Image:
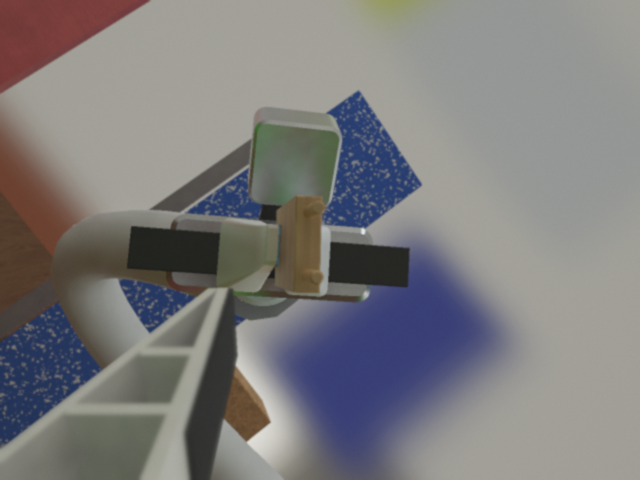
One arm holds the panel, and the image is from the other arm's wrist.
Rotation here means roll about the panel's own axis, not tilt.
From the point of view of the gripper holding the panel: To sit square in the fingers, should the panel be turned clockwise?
no

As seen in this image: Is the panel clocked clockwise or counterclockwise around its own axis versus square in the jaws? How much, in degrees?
counterclockwise, 3°

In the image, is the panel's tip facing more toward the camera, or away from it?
toward

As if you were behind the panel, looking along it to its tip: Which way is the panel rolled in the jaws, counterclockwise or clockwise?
clockwise

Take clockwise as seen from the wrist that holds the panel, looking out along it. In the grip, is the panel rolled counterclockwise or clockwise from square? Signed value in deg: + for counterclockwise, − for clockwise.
-3
